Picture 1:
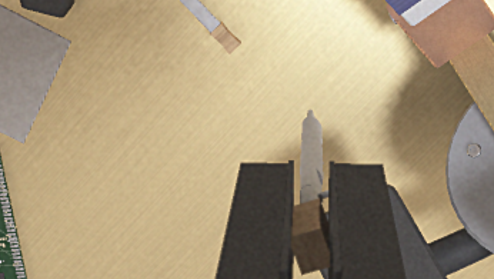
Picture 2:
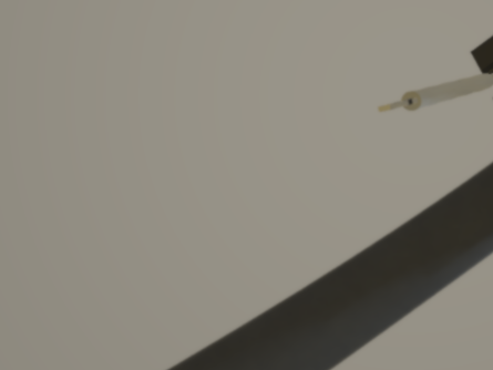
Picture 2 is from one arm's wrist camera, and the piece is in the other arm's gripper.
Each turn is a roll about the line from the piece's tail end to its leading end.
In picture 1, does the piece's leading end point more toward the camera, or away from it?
Away
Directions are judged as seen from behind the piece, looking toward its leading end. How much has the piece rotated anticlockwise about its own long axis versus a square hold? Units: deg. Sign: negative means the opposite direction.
19
